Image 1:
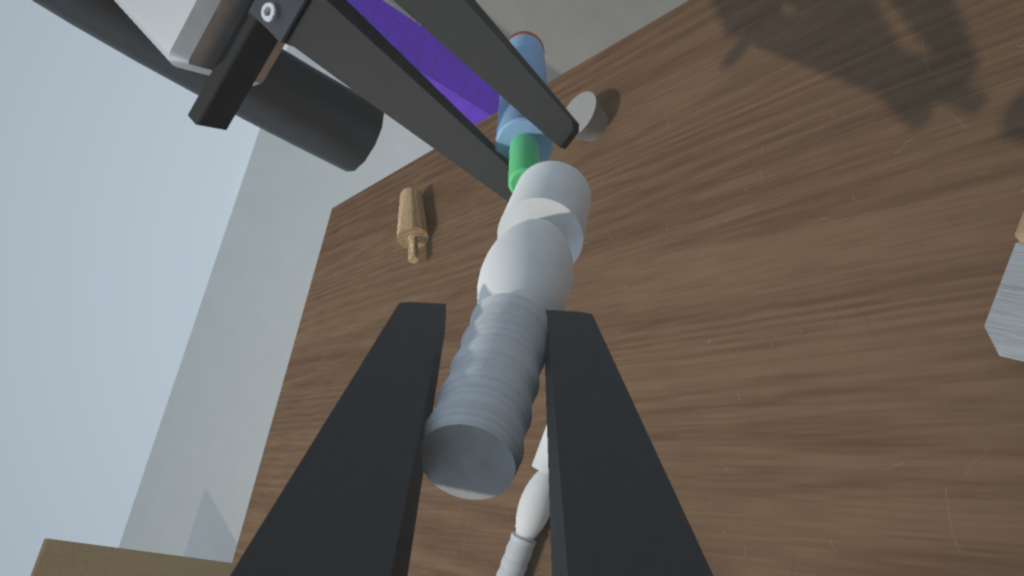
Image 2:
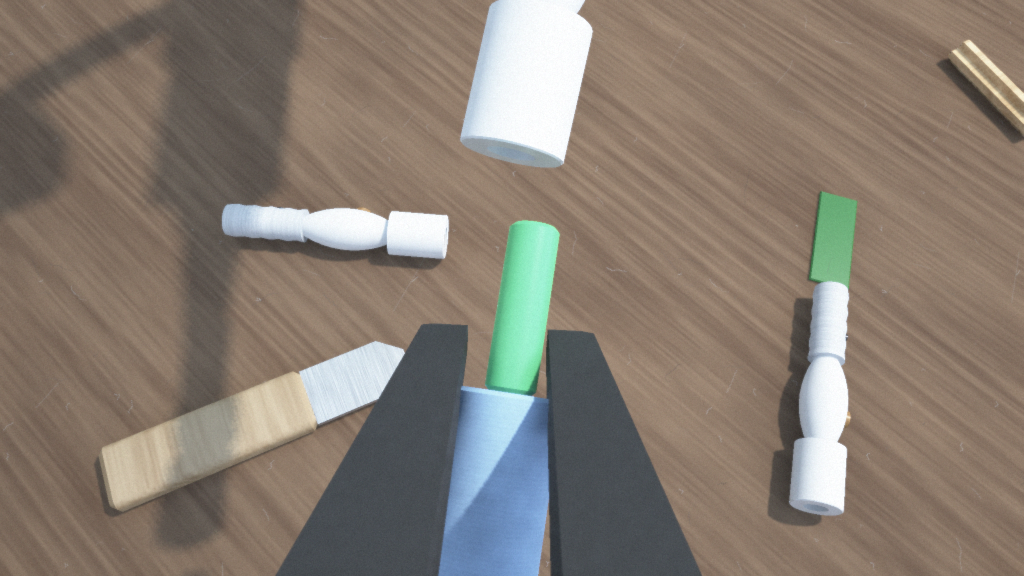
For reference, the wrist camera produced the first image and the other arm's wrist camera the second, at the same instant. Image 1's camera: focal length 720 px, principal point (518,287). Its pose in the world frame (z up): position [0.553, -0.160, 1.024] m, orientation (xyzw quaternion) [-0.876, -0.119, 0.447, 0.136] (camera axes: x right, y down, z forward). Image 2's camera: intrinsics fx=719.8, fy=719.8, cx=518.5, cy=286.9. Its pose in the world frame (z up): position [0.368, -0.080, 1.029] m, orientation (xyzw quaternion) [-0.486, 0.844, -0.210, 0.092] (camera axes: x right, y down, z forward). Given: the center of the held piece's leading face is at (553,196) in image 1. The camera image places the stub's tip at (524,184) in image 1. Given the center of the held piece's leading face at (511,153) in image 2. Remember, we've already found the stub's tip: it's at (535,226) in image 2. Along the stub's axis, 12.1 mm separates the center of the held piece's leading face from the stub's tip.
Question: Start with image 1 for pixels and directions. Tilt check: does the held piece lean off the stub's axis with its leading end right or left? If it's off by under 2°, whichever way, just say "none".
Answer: Right
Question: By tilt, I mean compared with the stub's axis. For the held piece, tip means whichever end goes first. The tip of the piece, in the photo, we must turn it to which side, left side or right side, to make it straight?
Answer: left
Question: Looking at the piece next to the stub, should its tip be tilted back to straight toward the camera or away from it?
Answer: Its tip should be tilted back toward the camera.
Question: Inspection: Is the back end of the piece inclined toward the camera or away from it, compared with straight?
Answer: The back end is inclined 2° toward the camera.
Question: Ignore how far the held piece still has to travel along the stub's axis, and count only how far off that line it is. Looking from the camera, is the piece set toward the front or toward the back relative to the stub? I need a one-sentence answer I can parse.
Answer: It is set toward the front.
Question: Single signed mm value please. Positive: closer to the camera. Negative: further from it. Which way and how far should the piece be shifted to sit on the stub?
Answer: -2
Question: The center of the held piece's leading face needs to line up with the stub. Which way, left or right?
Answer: Left
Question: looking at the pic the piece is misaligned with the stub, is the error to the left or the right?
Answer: to the right
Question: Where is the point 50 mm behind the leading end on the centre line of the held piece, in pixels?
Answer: (515,313)
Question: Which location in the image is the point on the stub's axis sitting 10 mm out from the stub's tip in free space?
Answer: (524,201)
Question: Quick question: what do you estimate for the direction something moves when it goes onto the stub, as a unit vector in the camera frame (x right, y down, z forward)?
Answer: [0.01, -0.52, 0.85]
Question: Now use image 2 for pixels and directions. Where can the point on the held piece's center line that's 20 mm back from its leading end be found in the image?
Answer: (538,31)
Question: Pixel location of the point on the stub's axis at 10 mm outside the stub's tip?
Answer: (544,163)
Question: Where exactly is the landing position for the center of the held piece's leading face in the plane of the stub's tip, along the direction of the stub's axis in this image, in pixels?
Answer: (499,226)
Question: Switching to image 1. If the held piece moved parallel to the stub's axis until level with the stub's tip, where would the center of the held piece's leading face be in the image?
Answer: (551,175)
